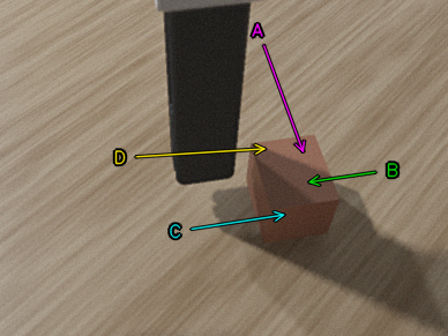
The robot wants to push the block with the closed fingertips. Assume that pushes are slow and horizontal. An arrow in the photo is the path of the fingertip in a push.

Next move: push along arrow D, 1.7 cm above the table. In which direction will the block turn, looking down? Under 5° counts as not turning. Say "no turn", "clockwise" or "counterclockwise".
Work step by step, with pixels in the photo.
The push goes from (136, 156) to (264, 148).
In the photo, it goes mostly right.
The center of mass is at (289, 188). Projected to the push's height, it's at (291, 178).
The push's line passes above the center of mass.
Pushing right, above the center of mass, turns it clockwise.
Answer: clockwise
